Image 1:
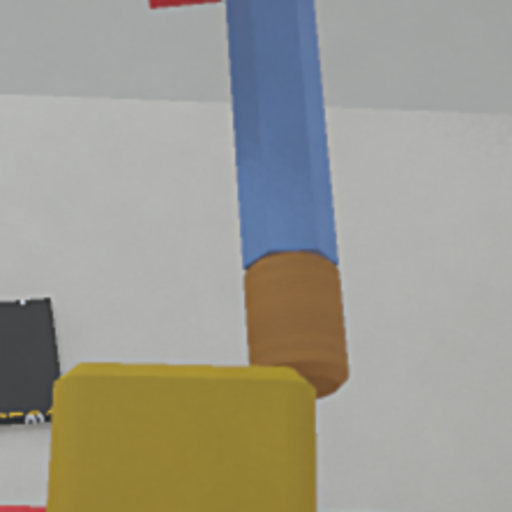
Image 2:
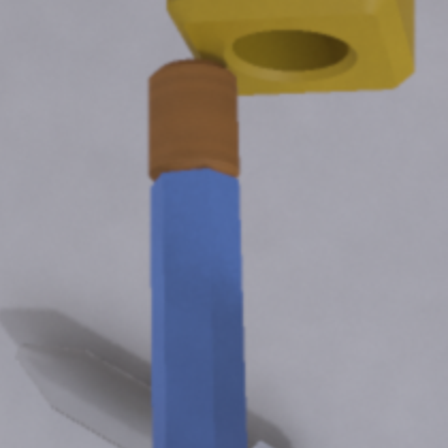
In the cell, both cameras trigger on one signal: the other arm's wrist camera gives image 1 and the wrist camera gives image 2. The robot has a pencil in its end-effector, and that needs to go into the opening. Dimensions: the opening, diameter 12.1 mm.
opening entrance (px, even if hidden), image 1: [188, 401]
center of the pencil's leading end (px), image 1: [300, 388]
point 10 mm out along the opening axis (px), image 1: [191, 299]
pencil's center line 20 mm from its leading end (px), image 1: [285, 193]
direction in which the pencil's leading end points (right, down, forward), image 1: [0.04, 0.87, -0.49]
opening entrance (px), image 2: [290, 56]
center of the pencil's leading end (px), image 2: [192, 72]
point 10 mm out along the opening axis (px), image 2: [287, 148]
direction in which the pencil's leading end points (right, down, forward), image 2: [-0.02, -0.93, 0.37]
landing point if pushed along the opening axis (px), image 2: [192, 60]
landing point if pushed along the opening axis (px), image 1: [300, 403]
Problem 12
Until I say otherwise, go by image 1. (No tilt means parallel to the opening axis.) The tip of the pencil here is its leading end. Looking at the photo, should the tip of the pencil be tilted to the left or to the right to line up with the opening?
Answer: To the left.
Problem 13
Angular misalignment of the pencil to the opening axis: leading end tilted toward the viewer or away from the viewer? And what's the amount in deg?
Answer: 0 degrees
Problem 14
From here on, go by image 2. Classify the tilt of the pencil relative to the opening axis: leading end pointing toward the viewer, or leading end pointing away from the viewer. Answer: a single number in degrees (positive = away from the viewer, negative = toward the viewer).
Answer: 1
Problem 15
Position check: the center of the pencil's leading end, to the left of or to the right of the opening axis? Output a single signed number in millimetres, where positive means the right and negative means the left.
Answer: -10.1
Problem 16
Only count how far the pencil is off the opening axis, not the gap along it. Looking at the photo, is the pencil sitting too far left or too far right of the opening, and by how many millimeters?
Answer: Too far left, 10.1 mm
